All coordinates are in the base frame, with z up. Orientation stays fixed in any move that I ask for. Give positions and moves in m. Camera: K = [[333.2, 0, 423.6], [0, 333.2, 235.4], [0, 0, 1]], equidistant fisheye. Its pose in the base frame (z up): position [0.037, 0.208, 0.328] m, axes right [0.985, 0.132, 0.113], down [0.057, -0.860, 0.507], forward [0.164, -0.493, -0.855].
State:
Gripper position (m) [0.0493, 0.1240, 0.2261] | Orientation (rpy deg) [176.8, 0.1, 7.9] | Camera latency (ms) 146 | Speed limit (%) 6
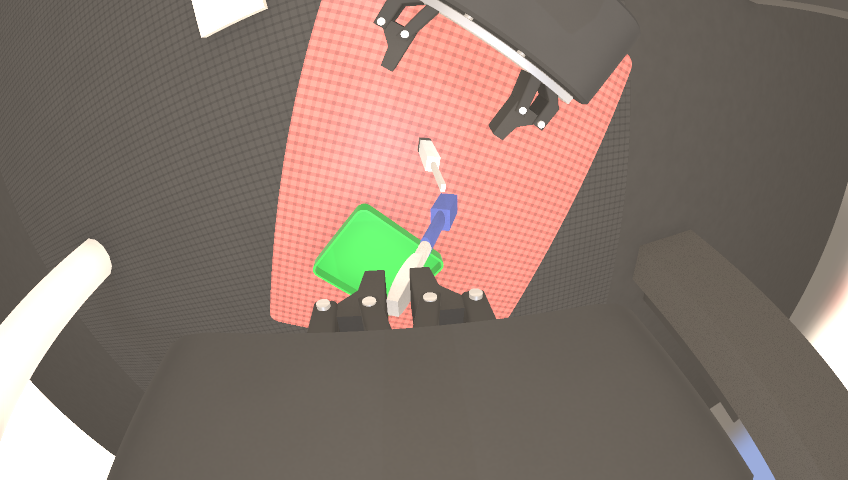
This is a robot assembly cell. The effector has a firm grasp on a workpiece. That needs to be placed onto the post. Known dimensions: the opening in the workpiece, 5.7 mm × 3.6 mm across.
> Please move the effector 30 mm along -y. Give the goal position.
[0.0493, 0.0940, 0.2261]
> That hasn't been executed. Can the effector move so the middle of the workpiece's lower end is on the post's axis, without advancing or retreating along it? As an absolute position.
[0.0493, 0.1253, 0.2261]
